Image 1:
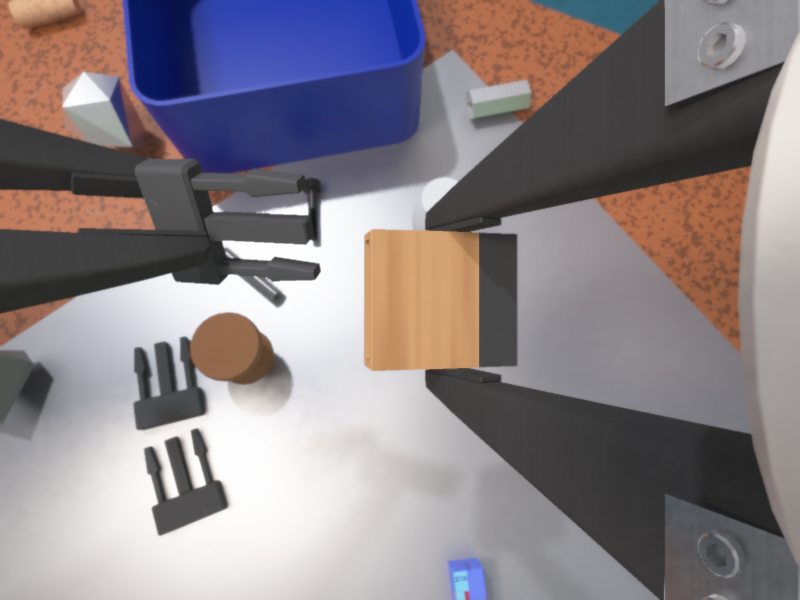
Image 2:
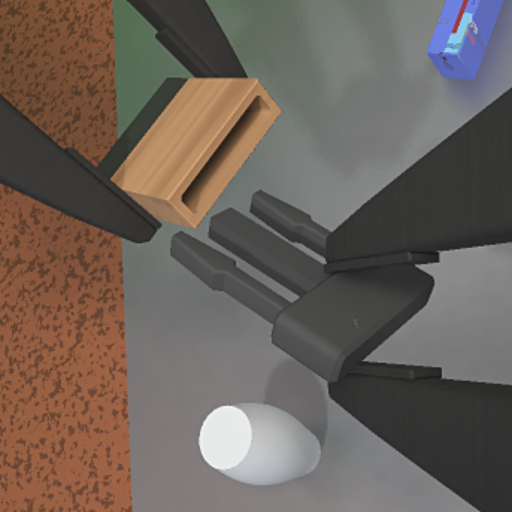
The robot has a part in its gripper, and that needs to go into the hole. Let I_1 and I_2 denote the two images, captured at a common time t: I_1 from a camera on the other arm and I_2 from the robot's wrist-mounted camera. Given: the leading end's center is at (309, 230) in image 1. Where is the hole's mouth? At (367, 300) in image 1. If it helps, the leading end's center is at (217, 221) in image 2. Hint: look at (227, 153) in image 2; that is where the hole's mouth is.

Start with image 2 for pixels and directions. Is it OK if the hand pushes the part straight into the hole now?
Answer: No. Tilt the part's back end 17° up in the image and 22° closer to the camera, pivoting on its leading end. Roll it 34° counterclockwise, as seen from its back end. Move the part 15.2 mm up in the image and 10.5 mm farther from the camera. Then push it straight in.

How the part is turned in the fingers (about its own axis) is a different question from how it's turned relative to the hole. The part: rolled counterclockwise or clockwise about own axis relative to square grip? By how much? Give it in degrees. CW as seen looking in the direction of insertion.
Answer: 30° counterclockwise
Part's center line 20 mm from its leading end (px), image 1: (241, 227)
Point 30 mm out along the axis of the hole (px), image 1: (253, 300)
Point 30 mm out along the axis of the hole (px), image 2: (310, 165)
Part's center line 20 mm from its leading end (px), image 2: (289, 266)
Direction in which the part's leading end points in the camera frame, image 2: [-0.77, -0.51, 0.38]
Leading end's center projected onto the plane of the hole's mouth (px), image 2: (179, 211)
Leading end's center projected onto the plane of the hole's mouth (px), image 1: (367, 231)

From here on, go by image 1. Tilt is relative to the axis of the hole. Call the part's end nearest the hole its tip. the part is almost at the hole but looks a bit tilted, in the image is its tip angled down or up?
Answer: its tip is angled down.

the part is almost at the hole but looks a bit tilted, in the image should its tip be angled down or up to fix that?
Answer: its tip should be angled up.

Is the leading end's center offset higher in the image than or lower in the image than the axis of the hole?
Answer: Higher
